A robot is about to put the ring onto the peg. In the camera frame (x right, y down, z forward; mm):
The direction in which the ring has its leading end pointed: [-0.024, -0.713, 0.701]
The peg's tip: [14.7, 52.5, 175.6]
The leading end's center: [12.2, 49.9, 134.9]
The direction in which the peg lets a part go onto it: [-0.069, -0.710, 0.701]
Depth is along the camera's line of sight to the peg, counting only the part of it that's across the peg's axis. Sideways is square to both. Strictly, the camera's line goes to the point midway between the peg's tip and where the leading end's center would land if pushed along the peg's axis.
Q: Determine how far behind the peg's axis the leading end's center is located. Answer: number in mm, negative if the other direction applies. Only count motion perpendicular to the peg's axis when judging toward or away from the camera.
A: -31
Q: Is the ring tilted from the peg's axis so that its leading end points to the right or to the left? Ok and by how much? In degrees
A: Right, 2.6°
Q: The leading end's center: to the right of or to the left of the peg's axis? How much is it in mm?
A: Left, 1 mm
